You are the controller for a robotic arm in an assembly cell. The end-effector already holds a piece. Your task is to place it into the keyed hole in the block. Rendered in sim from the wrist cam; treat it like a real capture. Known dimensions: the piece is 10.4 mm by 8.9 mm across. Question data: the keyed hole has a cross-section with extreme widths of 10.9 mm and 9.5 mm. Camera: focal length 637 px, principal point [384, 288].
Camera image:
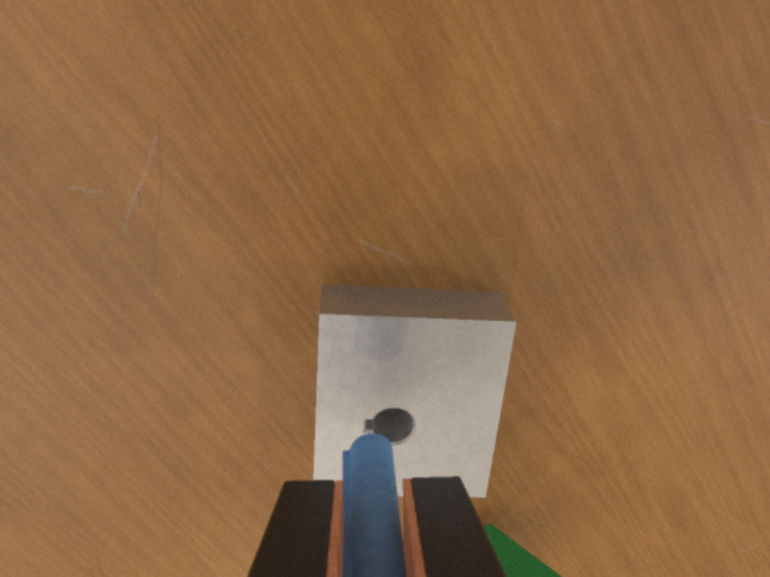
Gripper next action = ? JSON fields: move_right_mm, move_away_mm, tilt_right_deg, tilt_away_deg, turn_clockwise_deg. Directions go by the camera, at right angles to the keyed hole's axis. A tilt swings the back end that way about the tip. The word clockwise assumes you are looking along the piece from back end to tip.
{"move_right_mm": 5.1, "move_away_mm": 2.3, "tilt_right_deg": 0, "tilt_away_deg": 0, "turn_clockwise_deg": 12}
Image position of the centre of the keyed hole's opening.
[393, 426]
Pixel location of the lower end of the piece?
[371, 450]
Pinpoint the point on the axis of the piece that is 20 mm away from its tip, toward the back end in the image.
[375, 522]
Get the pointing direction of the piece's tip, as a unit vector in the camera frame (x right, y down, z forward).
[-0.06, -0.41, 0.91]
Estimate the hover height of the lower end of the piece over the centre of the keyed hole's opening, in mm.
10.6
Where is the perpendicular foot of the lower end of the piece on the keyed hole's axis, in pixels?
[396, 457]
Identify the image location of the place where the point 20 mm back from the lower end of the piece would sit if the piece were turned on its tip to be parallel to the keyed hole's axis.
[375, 522]
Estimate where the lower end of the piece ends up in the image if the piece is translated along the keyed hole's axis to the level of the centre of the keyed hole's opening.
[369, 420]
